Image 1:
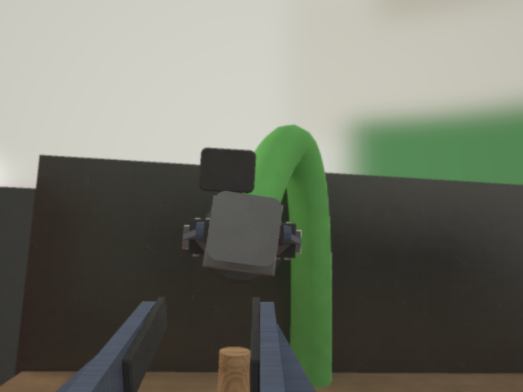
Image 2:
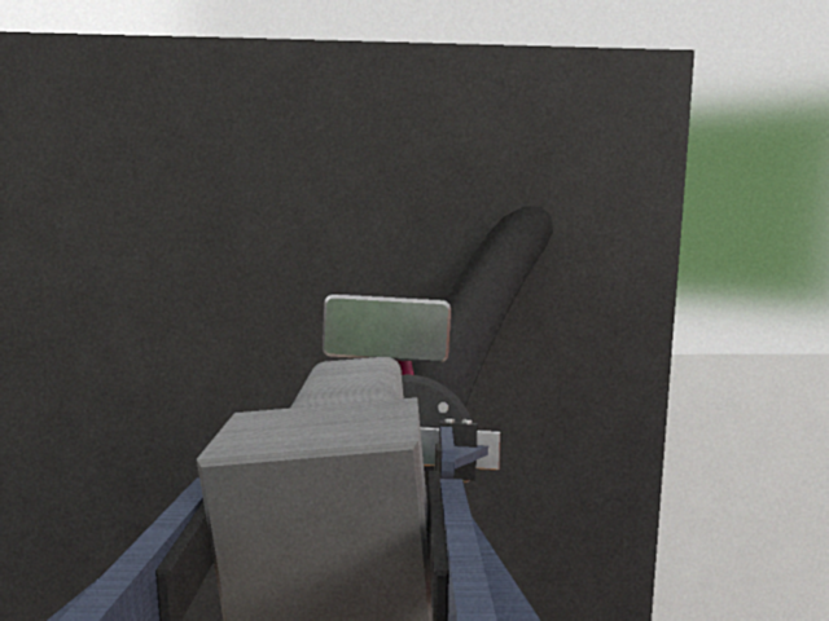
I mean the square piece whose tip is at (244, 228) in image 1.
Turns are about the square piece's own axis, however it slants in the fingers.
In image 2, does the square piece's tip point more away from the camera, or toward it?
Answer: away
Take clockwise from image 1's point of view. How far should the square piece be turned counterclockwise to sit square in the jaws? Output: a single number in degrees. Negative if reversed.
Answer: +5.5
